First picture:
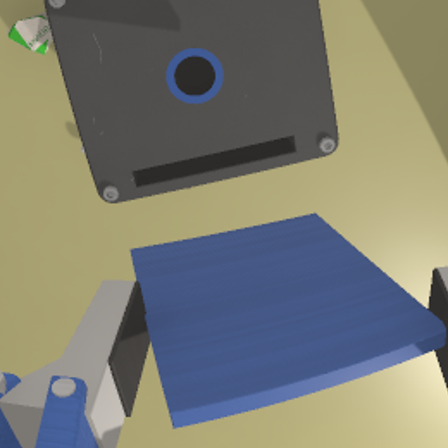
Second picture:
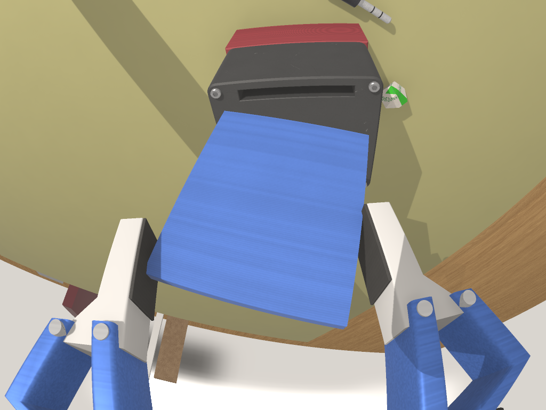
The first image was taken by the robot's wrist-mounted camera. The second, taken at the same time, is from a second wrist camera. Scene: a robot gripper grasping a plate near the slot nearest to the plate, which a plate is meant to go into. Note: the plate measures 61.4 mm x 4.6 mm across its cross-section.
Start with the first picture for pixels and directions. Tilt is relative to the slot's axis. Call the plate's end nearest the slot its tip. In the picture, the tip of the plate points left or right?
left
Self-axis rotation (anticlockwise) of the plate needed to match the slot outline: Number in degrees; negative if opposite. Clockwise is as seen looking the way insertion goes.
+7.0
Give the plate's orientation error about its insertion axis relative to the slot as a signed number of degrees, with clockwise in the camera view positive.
7.0°
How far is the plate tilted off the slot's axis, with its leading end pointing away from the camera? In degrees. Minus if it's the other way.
+5.0
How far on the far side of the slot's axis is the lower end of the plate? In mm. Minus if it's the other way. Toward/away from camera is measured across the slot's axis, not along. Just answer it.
+8.3
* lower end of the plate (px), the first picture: [226, 237]
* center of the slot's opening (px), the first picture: [214, 162]
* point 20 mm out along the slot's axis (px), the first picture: [218, 184]
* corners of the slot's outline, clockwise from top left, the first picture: [131, 171], [293, 135], [295, 151], [136, 187]
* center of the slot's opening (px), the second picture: [296, 92]
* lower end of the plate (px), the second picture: [294, 124]
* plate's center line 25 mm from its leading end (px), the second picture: [280, 169]
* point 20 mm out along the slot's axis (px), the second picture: [294, 112]
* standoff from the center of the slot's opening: 42.5 mm
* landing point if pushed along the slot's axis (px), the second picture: [297, 78]
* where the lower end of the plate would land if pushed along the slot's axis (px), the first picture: [215, 181]
